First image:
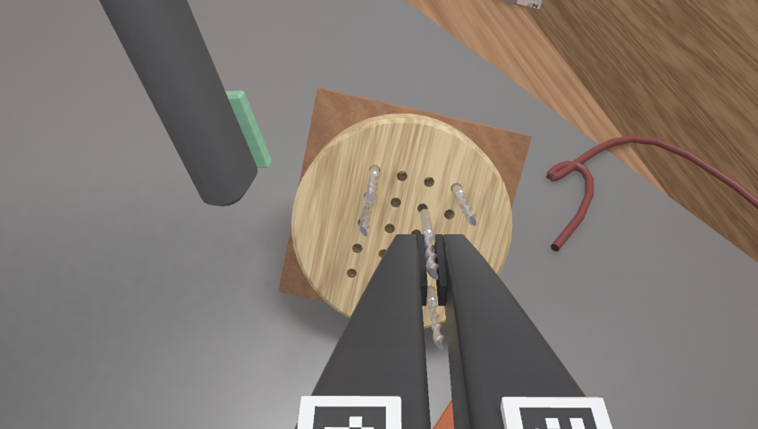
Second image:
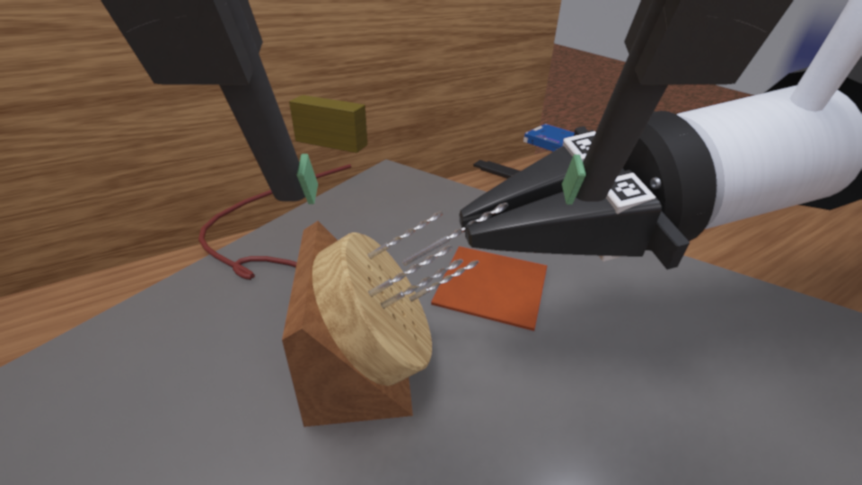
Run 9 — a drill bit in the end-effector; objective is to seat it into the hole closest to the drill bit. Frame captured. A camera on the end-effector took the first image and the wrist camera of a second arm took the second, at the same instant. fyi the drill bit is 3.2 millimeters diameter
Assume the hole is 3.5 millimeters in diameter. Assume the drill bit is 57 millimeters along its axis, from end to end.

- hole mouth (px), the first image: (422, 208)
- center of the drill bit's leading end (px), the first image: (424, 213)
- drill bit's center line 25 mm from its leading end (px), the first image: (428, 235)
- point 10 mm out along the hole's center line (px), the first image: (424, 216)
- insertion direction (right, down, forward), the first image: [0.02, -0.25, 0.97]
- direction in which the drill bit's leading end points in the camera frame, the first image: [0.04, -0.25, 0.97]
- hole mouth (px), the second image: (381, 279)
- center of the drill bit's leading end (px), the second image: (403, 263)
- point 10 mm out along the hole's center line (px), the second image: (397, 269)
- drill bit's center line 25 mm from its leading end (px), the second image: (447, 238)
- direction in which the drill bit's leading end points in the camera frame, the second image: [-0.84, 0.48, 0.24]
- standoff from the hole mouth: 14.8 mm
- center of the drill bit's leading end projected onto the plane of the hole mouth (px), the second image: (379, 277)
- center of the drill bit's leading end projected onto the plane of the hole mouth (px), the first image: (422, 203)
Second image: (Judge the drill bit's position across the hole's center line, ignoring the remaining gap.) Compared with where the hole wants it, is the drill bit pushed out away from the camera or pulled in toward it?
Pulled in
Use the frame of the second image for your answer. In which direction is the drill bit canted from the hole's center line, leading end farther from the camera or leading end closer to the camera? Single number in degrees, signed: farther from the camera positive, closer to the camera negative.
1
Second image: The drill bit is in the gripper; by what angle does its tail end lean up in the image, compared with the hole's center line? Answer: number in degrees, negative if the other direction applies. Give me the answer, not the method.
-1
